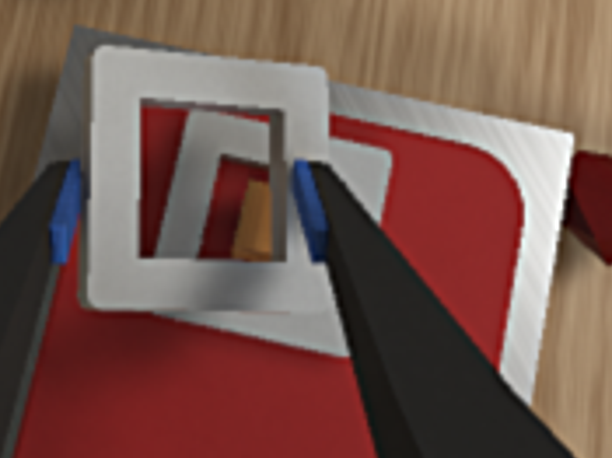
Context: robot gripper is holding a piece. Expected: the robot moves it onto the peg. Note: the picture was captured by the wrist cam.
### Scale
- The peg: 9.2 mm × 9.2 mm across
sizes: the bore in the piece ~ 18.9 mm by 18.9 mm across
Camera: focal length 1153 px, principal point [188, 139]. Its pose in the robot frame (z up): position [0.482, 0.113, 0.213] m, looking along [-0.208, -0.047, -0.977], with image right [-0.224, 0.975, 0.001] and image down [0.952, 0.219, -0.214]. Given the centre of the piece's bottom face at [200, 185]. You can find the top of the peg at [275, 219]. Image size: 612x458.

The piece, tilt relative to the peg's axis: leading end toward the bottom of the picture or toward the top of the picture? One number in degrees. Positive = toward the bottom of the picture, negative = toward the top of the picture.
-2.6
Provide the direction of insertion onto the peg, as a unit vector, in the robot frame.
[0.00, 0.00, -1.00]
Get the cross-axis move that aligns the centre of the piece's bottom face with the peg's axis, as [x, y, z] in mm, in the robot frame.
[-0.5, 10.5, 0.0]
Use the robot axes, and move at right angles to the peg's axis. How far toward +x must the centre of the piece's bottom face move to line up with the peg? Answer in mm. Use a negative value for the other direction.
-0.5
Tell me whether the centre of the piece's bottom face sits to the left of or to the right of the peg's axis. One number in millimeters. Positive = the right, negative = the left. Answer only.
-10.4
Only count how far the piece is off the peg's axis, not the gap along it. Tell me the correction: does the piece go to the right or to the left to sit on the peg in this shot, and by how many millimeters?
To the right, 10.4 millimeters
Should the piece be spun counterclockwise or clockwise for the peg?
Clockwise
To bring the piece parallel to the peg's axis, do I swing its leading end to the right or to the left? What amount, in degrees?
Right, 20.5°
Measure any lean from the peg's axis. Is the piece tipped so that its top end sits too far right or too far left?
right
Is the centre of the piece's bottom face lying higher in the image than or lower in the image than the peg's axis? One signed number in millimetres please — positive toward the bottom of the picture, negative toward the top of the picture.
-1.8
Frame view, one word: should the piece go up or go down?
down
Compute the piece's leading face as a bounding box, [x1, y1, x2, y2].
[76, 53, 313, 313]
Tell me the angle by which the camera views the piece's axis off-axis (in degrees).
22.3°
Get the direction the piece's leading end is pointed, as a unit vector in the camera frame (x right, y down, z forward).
[-0.35, 0.15, 0.92]
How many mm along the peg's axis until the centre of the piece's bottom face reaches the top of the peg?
Unclear when looking along the axis: about 10 to 27 mm. A look from the side would help.
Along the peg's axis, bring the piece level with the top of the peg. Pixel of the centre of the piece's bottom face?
[199, 206]
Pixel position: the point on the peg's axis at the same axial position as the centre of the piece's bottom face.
[284, 200]
